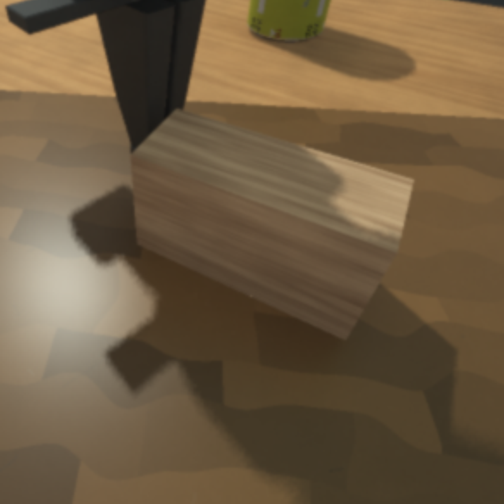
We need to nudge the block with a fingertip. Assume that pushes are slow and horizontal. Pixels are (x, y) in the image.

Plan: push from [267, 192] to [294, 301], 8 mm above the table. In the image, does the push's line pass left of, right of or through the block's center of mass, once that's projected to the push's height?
Right of it

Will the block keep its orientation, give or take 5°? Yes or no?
No
